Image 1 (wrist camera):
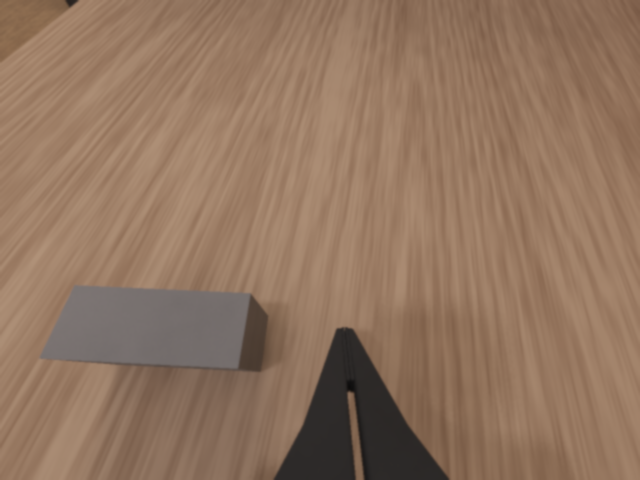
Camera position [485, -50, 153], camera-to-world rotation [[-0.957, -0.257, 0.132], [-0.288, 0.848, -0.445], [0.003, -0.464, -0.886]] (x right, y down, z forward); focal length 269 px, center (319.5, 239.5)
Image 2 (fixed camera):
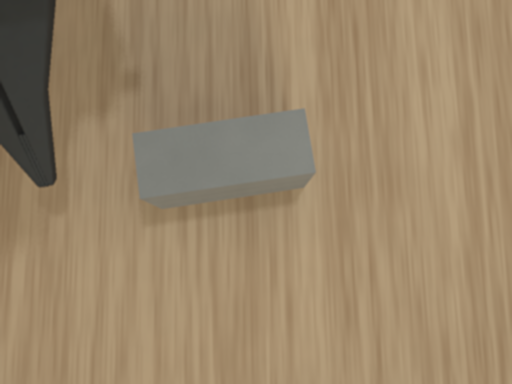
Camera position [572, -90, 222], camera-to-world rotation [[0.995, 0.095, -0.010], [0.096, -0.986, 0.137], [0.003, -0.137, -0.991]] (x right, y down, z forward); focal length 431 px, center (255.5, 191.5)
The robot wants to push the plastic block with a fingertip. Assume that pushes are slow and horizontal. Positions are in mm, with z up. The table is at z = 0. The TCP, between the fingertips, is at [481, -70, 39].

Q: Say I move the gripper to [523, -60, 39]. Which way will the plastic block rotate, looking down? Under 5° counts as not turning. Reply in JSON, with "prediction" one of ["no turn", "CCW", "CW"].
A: {"prediction": "no turn"}

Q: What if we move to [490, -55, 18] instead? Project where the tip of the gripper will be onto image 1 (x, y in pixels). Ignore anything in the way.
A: [312, 365]

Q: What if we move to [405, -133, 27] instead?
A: [515, 257]

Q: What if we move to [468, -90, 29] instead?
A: [378, 301]

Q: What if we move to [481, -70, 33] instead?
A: [343, 334]

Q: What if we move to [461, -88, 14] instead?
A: [387, 316]

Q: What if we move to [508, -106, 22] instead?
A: [308, 255]

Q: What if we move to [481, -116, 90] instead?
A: [394, 159]
